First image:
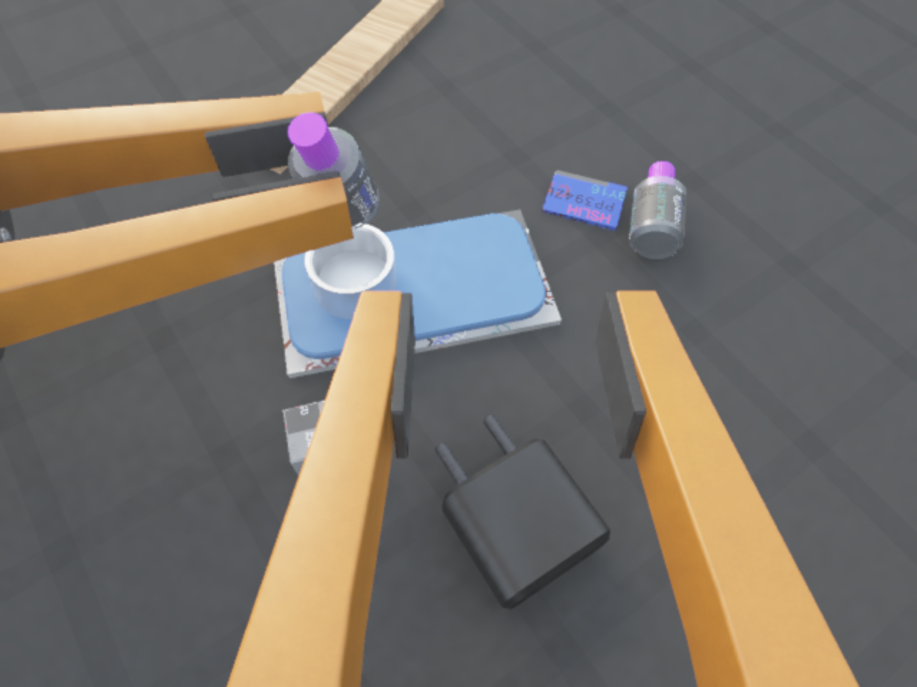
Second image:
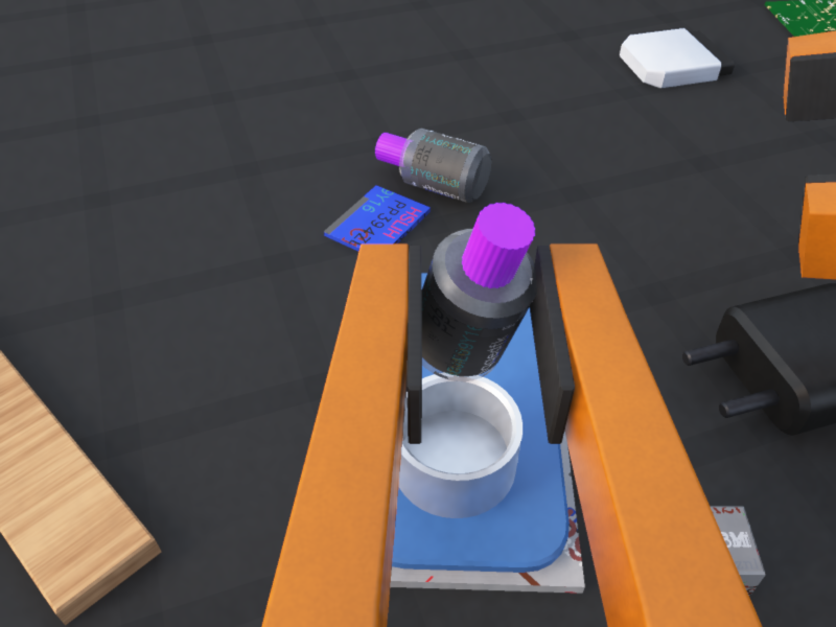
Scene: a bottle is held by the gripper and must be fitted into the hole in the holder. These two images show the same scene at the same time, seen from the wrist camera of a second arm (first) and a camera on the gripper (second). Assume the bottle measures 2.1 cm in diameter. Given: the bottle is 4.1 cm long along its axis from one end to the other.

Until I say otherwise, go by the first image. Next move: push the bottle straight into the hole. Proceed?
No. Swing the bottle's tail end 10° to the right and 11° away from the viewer, pivoting on its lower end. Shift the bottle 3.6 mm to the left. Then guide it straight in.
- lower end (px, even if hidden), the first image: (349, 205)
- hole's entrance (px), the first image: (349, 256)
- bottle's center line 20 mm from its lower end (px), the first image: (331, 172)
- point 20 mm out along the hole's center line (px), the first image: (341, 219)
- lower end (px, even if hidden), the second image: (453, 343)
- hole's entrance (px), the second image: (456, 422)
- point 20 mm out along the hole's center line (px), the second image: (460, 370)
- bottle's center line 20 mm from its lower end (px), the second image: (476, 293)
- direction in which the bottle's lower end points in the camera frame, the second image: [-0.19, 0.54, 0.82]
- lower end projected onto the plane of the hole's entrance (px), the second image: (450, 410)
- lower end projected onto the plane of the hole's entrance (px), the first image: (358, 251)

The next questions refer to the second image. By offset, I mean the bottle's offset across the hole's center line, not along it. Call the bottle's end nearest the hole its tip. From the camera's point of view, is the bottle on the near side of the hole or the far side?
The far side.

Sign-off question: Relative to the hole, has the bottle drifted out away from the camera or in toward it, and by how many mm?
Out away from the camera, 3.5 mm
